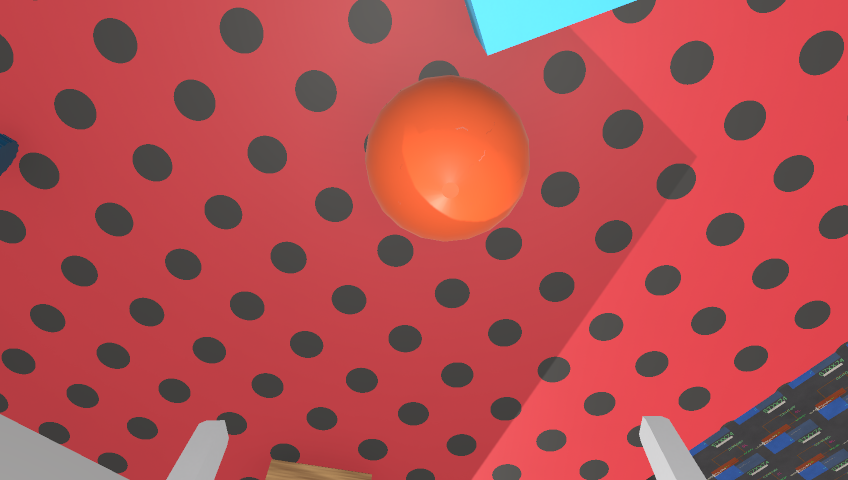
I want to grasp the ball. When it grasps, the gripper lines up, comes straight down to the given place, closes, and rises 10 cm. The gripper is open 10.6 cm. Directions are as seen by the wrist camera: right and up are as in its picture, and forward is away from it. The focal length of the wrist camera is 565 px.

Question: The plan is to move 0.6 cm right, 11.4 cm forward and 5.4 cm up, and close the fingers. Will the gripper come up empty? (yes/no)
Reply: yes

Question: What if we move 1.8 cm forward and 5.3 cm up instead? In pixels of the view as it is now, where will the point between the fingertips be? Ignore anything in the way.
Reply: [431, 222]
